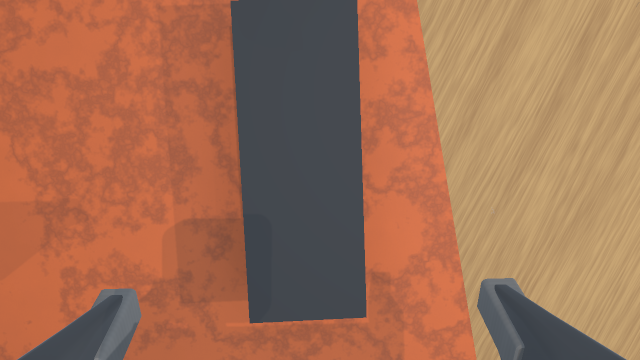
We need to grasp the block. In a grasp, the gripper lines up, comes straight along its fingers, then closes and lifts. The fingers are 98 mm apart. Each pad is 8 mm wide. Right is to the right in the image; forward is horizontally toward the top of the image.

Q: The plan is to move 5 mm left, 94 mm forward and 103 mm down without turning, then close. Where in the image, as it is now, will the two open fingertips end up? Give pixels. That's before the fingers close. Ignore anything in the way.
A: (195, 33) and (399, 30)

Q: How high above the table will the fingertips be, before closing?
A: 54 mm

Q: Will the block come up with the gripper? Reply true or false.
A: false
